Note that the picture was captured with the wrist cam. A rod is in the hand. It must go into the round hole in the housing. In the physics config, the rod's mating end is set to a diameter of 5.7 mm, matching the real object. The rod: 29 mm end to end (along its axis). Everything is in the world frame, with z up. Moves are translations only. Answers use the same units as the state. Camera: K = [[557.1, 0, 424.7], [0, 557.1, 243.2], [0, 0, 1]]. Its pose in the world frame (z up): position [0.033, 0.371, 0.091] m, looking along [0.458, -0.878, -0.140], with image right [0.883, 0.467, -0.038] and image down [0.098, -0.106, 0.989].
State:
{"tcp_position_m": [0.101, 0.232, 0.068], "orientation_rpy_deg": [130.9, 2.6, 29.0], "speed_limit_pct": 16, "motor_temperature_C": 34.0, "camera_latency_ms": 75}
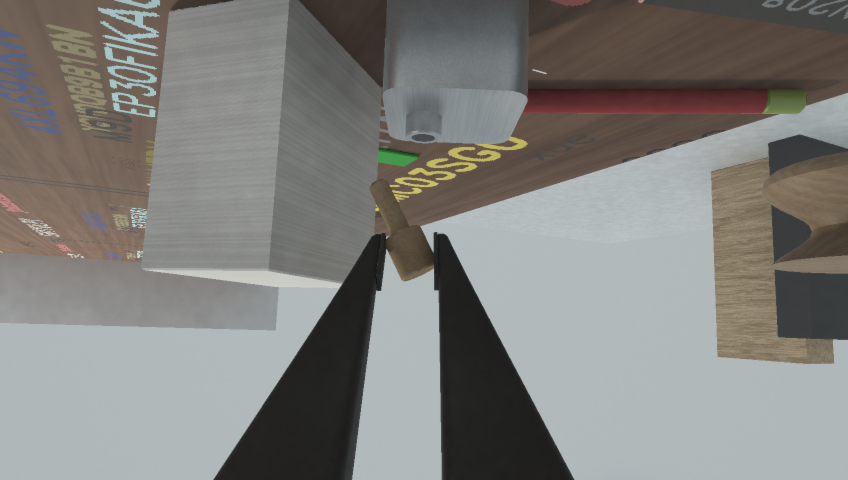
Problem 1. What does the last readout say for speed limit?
16%
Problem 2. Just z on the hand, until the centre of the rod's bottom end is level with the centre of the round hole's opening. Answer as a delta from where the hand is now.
[0.000, 0.000, -0.013]
